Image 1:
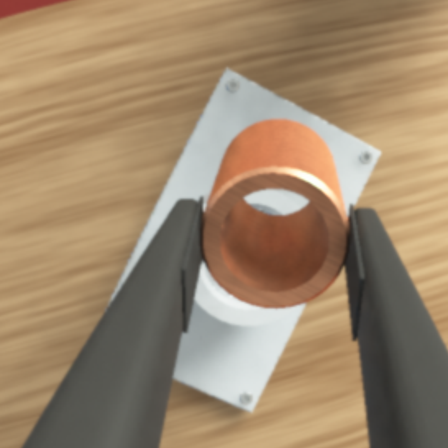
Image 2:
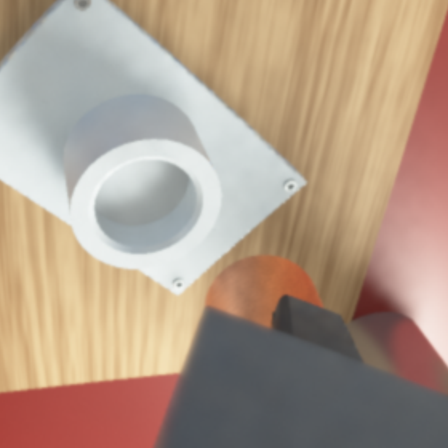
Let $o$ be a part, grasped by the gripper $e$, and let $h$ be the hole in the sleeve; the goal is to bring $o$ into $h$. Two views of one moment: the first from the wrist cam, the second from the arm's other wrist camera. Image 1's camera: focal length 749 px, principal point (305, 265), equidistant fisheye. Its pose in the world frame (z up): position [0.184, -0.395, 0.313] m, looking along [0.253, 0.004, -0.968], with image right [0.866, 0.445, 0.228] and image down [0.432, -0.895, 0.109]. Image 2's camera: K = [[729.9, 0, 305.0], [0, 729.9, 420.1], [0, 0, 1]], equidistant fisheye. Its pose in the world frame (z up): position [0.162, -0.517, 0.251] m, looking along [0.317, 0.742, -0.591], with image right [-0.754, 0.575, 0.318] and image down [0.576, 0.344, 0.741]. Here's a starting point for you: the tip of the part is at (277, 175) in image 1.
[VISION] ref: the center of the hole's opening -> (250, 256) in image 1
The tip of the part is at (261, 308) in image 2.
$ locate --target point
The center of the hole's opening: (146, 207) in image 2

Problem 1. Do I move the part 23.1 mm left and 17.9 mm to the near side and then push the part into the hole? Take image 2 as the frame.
No. Tilt the part's rear end 6 degrees right and 19 degrees to the far side, pivoting on its tip. Then make that move, and push it straight in.
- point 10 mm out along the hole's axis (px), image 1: (255, 259)
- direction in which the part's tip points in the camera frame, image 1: [-0.02, -0.38, 0.93]
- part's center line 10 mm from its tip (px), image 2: (265, 322)
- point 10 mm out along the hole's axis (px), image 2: (151, 223)
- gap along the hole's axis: 47.3 mm
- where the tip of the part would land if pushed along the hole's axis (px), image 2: (224, 222)
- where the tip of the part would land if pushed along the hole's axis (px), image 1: (252, 176)
